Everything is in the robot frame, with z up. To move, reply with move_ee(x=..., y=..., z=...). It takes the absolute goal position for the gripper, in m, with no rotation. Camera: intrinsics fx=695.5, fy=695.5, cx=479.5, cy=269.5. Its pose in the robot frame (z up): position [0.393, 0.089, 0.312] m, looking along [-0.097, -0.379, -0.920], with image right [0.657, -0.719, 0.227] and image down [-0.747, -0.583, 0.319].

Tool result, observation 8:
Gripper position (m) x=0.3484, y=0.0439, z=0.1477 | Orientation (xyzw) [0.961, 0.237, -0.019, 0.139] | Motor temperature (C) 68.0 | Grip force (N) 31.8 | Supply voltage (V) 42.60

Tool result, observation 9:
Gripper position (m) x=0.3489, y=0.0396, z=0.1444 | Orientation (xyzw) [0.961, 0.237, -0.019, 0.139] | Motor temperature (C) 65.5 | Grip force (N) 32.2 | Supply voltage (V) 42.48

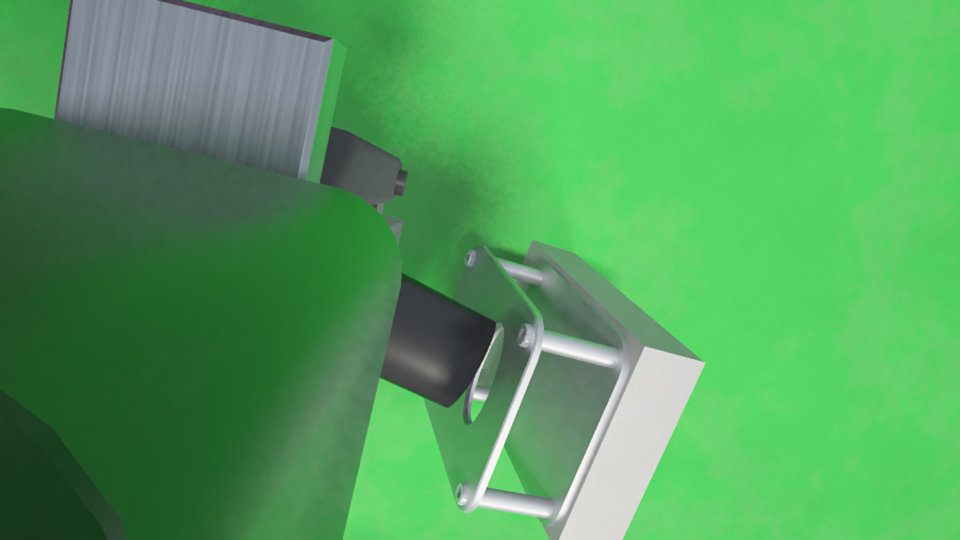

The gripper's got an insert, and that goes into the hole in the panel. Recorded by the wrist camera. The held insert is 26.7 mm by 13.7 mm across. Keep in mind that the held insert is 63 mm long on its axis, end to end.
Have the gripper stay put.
move_ee(x=0.3489, y=0.0396, z=0.1444)
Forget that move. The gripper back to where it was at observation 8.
move_ee(x=0.3484, y=0.0439, z=0.1477)
